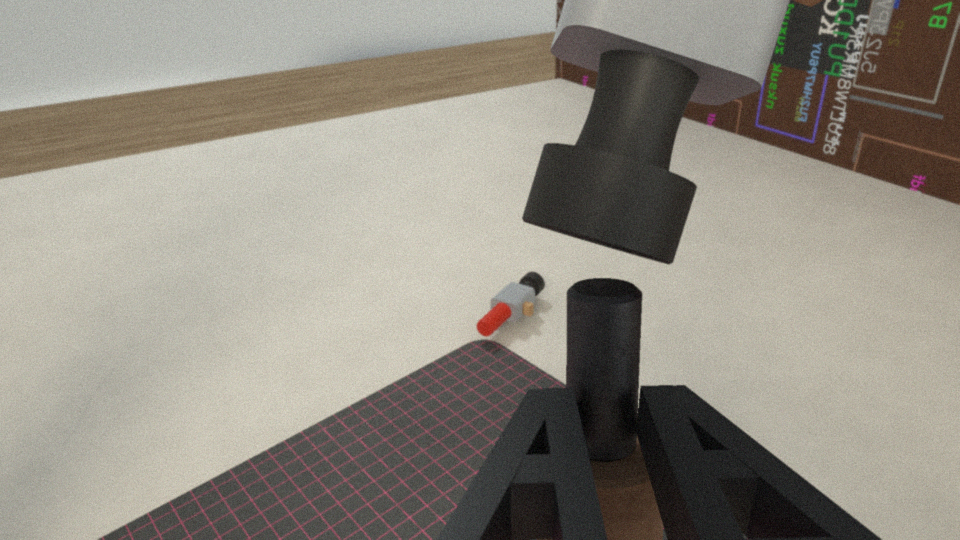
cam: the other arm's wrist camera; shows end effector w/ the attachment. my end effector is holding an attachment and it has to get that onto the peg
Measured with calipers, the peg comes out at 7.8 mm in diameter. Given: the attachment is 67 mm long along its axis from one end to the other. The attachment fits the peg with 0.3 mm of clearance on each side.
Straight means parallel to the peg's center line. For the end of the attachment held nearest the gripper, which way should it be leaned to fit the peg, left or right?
left
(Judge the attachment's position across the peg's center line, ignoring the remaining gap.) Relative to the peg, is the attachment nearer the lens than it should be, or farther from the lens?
Farther
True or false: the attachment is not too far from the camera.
False
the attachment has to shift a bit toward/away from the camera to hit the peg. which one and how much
toward, 1.0 mm
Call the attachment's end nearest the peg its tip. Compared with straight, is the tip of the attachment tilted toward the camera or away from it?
The tip is tilted 15° toward the camera.
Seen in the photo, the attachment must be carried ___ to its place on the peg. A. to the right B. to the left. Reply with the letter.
A
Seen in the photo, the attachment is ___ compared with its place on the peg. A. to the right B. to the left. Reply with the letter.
B
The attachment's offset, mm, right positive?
-1.0 mm
